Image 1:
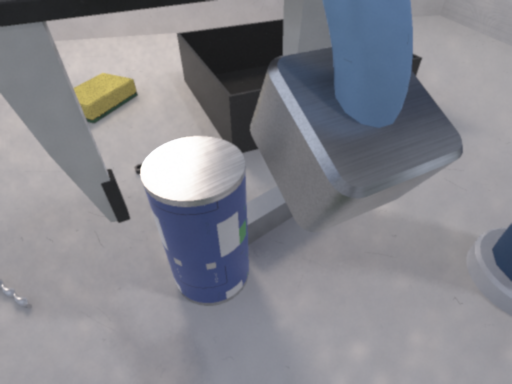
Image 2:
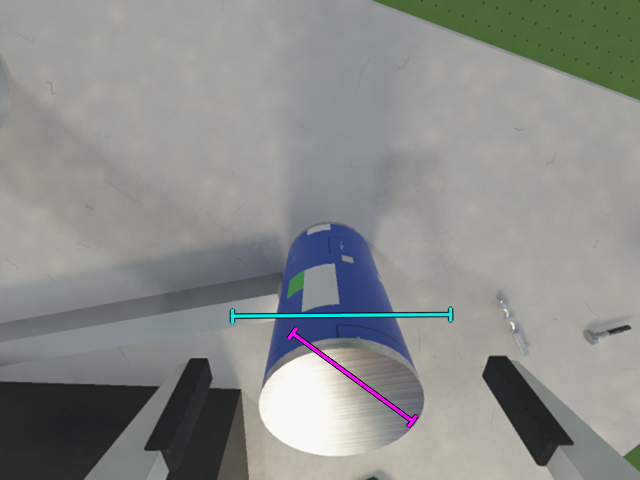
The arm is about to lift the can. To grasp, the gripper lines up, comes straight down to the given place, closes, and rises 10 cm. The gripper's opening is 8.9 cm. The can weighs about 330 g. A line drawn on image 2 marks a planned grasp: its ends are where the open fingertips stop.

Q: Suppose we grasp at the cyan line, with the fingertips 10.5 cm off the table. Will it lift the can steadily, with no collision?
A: No
